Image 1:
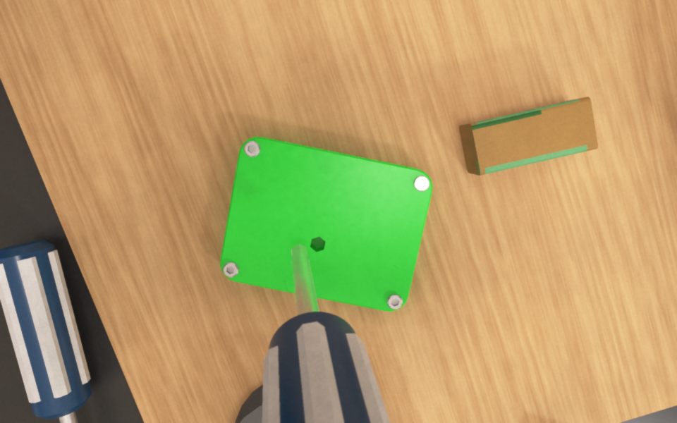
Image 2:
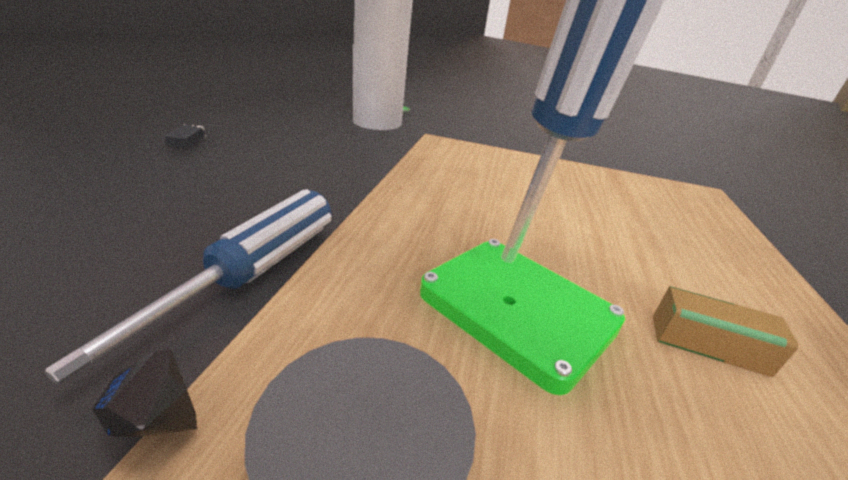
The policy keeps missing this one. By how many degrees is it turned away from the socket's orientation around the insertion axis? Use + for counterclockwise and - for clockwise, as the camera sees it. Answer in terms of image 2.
11°

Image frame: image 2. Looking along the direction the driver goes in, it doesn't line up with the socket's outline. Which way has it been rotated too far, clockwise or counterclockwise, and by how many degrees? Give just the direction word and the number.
counterclockwise 11

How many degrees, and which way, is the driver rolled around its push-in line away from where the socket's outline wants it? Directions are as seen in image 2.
11° counterclockwise.

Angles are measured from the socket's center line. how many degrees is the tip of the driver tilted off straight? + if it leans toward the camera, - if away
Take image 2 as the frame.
-11°

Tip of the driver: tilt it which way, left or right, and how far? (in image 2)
6° to the right

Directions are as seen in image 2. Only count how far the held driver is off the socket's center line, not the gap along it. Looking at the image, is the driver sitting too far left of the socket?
Yes

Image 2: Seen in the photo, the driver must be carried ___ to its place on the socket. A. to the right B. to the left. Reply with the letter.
A

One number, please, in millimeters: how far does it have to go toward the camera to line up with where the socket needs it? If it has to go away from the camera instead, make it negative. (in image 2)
+3 mm
